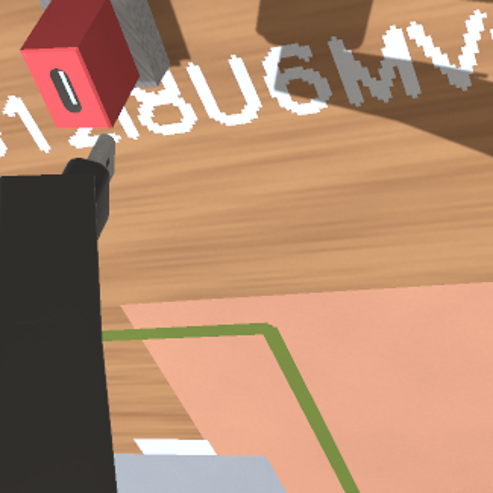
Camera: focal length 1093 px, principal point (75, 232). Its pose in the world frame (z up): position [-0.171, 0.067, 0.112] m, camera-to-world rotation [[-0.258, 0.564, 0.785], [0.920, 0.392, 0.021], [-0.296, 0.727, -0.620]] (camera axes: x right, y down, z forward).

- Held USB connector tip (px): (107, 154)
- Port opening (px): (65, 91)
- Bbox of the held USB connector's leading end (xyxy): [98, 132, 115, 174]
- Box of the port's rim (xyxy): [50, 68, 81, 112]
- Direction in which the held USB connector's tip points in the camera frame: [0.36, -0.71, 0.61]
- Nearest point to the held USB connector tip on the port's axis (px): (28, 155)
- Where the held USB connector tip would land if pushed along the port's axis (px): (142, 86)

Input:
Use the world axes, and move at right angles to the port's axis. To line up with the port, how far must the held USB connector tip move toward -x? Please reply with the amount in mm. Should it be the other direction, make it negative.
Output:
-8.4

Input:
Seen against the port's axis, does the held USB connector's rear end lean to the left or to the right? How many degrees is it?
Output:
0 degrees

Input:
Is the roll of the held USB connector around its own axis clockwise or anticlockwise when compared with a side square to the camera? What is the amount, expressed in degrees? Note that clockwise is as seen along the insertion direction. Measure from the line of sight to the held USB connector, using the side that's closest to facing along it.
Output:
18 degrees anticlockwise

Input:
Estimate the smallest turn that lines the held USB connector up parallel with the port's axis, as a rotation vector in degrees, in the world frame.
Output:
[1, 2, 0]

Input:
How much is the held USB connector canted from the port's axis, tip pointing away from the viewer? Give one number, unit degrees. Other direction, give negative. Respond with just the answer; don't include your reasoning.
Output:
2

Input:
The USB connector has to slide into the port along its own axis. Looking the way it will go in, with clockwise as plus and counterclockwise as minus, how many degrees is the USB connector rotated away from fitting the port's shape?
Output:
+20°

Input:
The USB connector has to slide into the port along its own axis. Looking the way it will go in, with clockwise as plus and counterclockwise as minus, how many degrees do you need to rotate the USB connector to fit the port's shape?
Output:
-20°

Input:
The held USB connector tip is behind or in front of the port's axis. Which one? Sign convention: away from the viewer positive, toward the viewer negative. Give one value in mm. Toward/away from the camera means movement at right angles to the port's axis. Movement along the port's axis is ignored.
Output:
-9.2

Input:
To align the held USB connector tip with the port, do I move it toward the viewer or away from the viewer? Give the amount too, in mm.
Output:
9.2 mm away
